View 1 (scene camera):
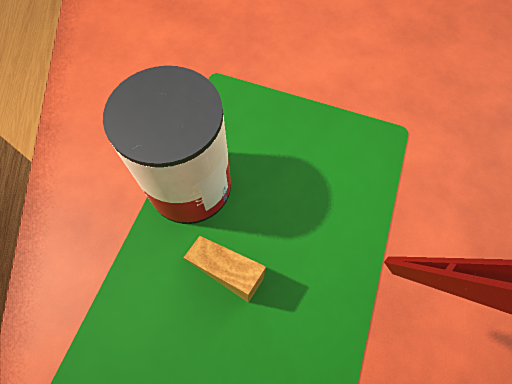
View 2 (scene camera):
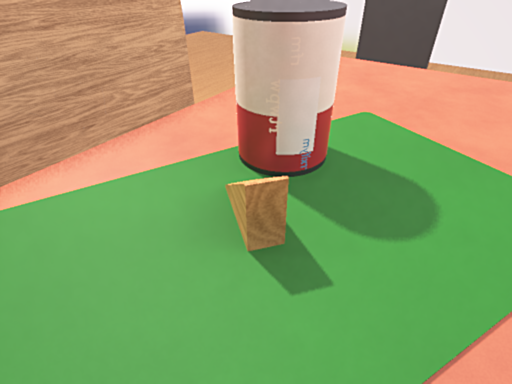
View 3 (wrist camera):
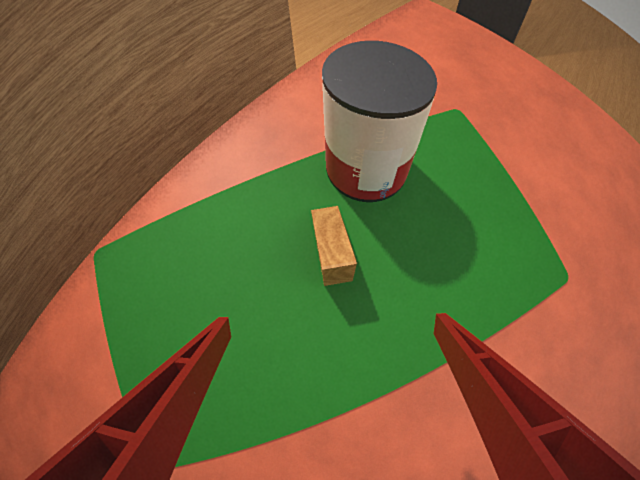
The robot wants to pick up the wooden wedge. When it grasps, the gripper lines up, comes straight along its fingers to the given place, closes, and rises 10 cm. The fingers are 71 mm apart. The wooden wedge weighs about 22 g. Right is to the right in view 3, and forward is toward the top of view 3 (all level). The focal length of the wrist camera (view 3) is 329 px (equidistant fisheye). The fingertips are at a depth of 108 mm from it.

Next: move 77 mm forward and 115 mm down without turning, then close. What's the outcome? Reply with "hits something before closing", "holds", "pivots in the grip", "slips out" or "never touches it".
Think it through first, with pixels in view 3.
Open fingertips: [283, 240] and [379, 238]
Their height above the table: 22 mm
Way in: clear.
The fingers overlap it by 27 mm from their tips.
Width at the pads: 24 mm
Once gripped, the pads press on it head-on.
Weight: about 22 g
Center of mass: [333, 249]
The pads can hold that.
Answer: holds

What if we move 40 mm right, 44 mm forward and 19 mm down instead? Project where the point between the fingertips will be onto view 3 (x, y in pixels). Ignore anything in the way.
[422, 227]

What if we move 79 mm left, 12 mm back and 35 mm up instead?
[62, 338]

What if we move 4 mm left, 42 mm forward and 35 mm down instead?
[323, 246]
